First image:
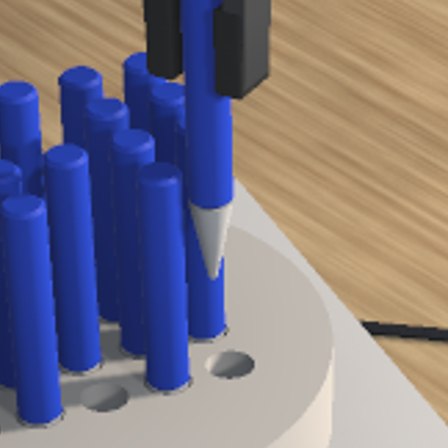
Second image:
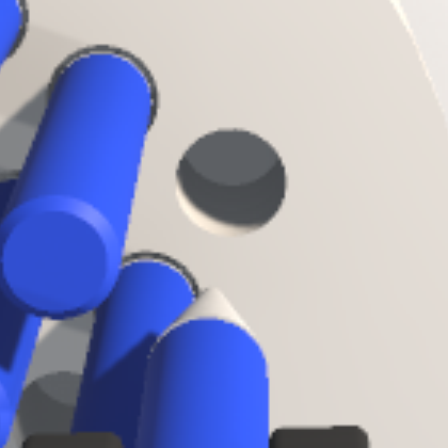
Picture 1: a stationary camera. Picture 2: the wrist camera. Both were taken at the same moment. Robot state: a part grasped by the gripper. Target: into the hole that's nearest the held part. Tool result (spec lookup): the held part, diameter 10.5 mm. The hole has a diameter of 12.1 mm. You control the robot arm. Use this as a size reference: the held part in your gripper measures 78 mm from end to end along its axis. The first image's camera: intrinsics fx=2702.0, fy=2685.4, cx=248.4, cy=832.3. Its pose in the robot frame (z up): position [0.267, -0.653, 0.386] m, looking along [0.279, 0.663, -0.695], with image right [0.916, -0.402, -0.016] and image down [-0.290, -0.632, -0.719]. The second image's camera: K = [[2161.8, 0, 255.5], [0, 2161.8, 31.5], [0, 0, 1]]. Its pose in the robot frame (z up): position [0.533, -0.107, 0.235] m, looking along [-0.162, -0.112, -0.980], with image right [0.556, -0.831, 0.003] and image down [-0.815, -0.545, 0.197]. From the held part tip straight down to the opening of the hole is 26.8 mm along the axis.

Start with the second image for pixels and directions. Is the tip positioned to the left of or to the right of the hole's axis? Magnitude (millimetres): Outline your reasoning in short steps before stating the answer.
Tip at (211, 297), hole at (230, 182)
Gap along the axis ≈ 26.8 mm
Pushed straight in, it lands at (216, 218)
Its miss has a component of 13.2 px left
Scale that way ≈ 9.21 px/mm
Offset = 13.2 / 9.21 = 1.4 mm
Answer: left, 1.4 mm
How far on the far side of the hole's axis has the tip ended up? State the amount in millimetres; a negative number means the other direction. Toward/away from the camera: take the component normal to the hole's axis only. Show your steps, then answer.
The second image: tip at (211, 297), hole at (230, 182)
The first image: tip at (212, 276), hole at (230, 364)
Let g be the gap along the axis, d the offset away from the second image's camera, and s the offset to the right in the second image
s ≈ -1.4 mm
In the second image it looks 11.1 mm out along the axis: 0.26 g + 0.96 d + 0.01 s = 11.1
In the first image it looks 20.8 mm out along the axis: 0.83 g - 0.45 d - 0.33 s = 20.8
Solving: g = 26.8 mm, d = 4.3 mm
Answer: 4.3
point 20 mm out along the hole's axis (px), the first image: (228, 295)
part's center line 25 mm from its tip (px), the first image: (210, 183)
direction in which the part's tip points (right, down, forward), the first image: [0.02, 0.72, 0.69]
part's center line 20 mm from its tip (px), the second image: (207, 369)
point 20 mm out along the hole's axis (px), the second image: (229, 236)
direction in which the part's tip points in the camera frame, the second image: [0.00, -0.20, 0.98]
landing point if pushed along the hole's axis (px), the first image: (215, 370)
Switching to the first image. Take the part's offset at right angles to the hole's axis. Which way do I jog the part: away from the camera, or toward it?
away
